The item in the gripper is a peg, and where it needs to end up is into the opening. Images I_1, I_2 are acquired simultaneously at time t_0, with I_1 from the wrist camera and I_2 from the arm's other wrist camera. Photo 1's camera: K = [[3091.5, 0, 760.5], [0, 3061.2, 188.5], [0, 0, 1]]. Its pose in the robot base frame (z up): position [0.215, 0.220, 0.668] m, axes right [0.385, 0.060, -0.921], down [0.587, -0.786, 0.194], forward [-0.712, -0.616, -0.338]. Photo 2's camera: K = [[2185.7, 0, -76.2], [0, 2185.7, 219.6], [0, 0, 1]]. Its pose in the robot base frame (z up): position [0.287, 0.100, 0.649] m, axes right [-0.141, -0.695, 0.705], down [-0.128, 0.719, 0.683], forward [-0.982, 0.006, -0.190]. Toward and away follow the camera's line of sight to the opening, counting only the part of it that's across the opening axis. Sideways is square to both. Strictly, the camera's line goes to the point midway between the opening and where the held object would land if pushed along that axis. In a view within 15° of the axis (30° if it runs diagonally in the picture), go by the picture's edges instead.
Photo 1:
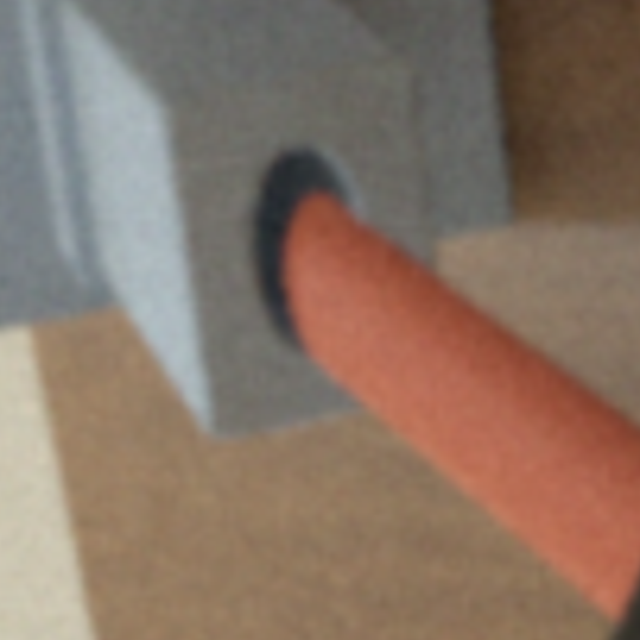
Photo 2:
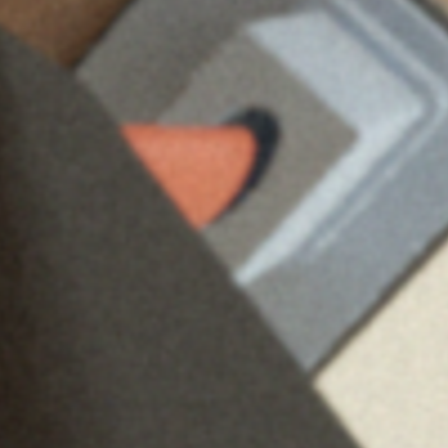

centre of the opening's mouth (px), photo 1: x=311, y=252
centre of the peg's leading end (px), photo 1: x=332, y=286
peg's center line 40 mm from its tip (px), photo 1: x=579, y=484
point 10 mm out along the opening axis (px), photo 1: x=346, y=293
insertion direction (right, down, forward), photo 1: [-0.38, -0.28, 0.88]
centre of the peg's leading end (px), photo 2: x=206, y=182
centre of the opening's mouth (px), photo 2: x=223, y=167
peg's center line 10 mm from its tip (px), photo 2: x=175, y=183
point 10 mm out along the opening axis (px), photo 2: x=200, y=177
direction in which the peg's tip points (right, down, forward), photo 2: [0.44, -0.03, 0.90]
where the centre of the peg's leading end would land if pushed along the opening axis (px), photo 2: x=226, y=173
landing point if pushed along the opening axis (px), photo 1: x=301, y=250
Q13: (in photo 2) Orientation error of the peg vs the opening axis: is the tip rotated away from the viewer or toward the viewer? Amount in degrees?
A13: toward, 1.3°
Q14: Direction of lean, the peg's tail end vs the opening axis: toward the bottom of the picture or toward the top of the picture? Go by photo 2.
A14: up
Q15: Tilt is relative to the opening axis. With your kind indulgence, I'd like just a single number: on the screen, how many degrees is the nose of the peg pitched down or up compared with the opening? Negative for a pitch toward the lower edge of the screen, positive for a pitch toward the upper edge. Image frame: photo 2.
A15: -6.8°
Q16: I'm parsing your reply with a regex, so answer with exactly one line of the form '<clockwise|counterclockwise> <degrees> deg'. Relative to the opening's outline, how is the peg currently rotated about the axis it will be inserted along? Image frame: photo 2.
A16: counterclockwise 3.3 deg
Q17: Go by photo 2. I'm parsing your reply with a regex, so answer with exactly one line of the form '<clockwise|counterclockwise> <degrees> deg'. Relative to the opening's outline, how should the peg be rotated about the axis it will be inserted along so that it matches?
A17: clockwise 3.3 deg
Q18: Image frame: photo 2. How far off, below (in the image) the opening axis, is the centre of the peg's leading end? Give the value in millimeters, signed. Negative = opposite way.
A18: +0.8
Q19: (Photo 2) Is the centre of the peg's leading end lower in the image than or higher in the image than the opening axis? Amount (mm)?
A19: lower, 0.8 mm
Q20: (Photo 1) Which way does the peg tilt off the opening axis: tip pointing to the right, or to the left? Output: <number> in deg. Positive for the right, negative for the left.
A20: -6.9
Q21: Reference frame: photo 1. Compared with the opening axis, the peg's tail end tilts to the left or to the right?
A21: right
